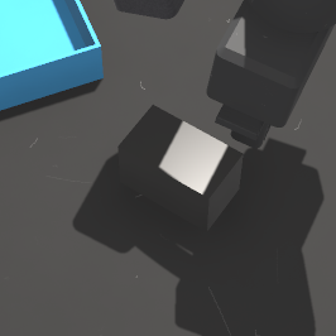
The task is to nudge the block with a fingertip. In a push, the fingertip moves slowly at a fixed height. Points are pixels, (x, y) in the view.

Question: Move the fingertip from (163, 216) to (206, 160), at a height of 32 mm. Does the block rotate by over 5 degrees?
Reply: Yes.
